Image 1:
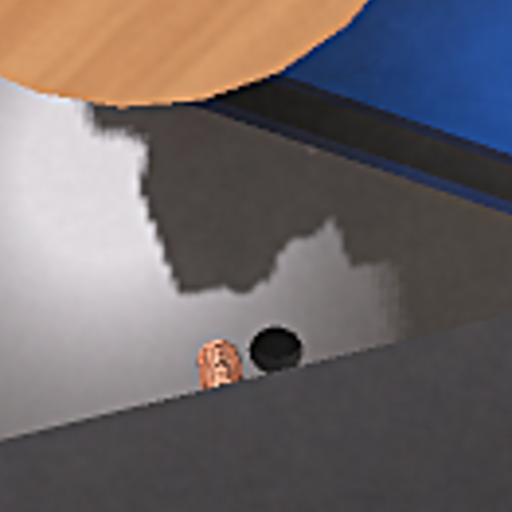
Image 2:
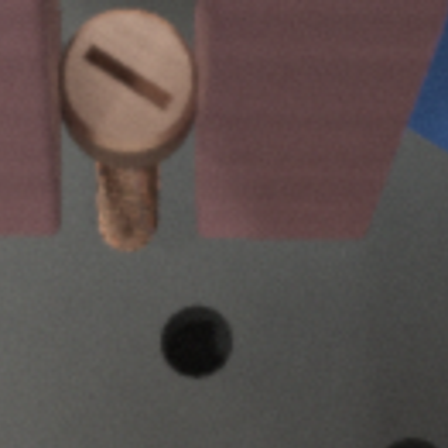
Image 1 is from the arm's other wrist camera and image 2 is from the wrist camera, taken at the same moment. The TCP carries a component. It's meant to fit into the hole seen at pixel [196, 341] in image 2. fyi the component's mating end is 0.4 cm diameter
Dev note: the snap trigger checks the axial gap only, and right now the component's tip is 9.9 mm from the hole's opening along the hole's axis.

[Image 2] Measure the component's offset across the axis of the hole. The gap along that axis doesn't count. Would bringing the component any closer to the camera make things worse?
No
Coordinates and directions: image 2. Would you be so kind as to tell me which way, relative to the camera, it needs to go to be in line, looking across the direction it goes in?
Toward the camera
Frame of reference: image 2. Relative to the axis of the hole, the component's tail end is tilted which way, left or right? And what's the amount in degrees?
right, 6.1°
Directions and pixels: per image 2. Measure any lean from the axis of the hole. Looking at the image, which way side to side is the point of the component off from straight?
Left
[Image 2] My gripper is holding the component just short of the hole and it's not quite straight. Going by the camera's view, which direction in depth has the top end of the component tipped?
Toward the camera
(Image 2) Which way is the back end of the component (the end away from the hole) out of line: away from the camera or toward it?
Toward it
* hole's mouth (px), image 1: [275, 350]
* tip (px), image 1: [219, 358]
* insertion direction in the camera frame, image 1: [0.06, -0.50, 0.86]
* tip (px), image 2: [128, 223]
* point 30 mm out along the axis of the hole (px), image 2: [155, 185]
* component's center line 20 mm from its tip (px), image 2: [128, 99]
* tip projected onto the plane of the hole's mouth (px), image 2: [144, 271]
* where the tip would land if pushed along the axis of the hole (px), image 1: [225, 311]
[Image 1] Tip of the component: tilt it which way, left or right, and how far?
6.5° to the right
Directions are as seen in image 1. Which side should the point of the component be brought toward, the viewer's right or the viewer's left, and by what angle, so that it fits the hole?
The viewer's right, 6.5°
